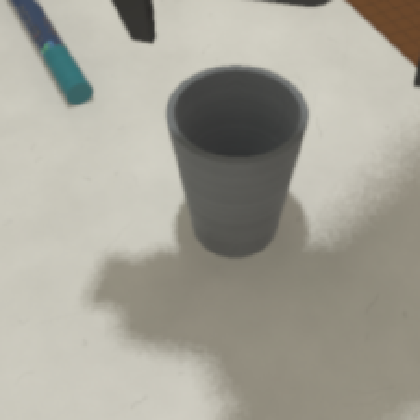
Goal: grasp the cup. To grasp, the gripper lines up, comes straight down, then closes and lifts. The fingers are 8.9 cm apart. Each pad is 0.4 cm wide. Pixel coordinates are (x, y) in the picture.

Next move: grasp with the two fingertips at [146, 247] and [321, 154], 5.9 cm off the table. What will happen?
A finger catches its edge, and pushes it aside.
